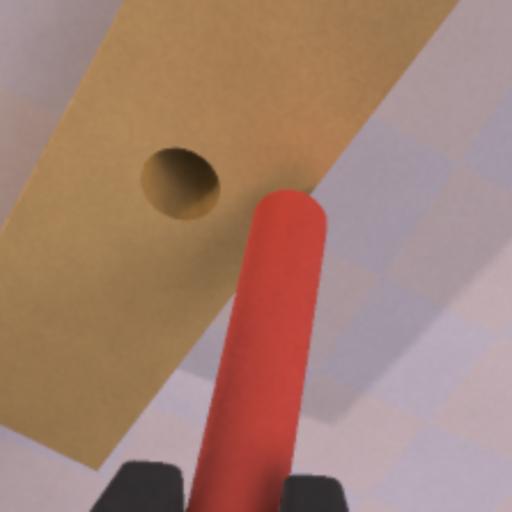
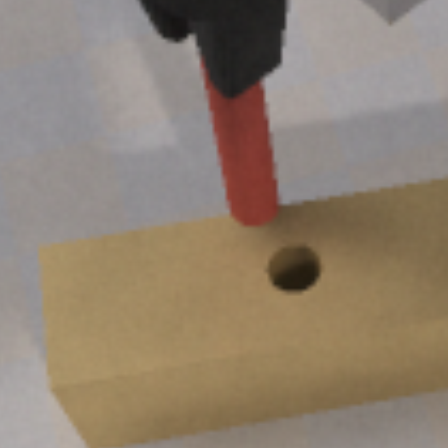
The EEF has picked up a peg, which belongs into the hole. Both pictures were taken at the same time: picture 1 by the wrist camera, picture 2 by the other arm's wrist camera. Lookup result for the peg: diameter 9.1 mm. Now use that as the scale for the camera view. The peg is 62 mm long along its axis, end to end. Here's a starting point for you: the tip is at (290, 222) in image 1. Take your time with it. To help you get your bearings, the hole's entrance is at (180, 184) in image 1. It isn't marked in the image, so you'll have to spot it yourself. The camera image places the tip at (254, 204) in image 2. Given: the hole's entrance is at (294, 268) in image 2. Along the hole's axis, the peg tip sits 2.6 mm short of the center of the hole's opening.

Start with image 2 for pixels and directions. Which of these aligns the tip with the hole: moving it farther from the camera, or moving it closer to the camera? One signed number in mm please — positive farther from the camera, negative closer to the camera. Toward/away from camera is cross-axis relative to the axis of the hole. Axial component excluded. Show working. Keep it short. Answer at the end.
Image 2: tip at (254, 204), hole at (294, 268)
Image 1: tip at (290, 222), hole at (180, 184)
Let g be the gap along the axis, d the offset away from image 2's camera, and s the offset to the right in image 2
s ≈ -4.0 mm
In image 2 it looks 12.8 mm out along the axis: 0.49 g + 0.87 d + 0.01 s = 12.8
In image 1 it looks 13.7 mm across the axis (right is positive): 0.99 d - 0.13 s = 13.7
Solving: g = 2.6 mm, d = 13.3 mm
Answer: -13.3
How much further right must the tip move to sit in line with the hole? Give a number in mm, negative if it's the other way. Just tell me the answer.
4.0
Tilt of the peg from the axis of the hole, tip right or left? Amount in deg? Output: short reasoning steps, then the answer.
Tip at (254, 204)
30 mm back along its center line: (237, 105)
If it were straight, that would be at (227, 109)
The difference has a component of 11.1 px right
At about 6.22 px/mm, that's 11.1 / 6.22 = 1.8 mm
Its rear end leans asin(1.8 / 30) = 3° that way, so its tip points left
Answer: Left, 3°
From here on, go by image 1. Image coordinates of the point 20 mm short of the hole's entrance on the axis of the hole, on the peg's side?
(150, 279)
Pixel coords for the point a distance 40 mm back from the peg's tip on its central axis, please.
(245, 462)
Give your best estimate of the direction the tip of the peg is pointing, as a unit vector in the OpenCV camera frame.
[0.07, -0.76, 0.64]
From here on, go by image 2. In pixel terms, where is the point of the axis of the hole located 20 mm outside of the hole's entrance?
(279, 210)
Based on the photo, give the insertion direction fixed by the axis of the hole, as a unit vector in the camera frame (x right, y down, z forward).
[0.02, 0.43, 0.90]
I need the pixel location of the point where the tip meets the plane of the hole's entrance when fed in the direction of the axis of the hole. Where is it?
(256, 212)
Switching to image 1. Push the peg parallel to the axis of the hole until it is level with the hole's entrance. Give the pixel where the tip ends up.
(292, 211)
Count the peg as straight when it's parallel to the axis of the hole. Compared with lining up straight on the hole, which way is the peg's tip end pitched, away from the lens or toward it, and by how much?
Toward the lens, 3°
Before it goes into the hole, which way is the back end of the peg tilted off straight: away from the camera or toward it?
The back end is tilted 3° away from the camera.
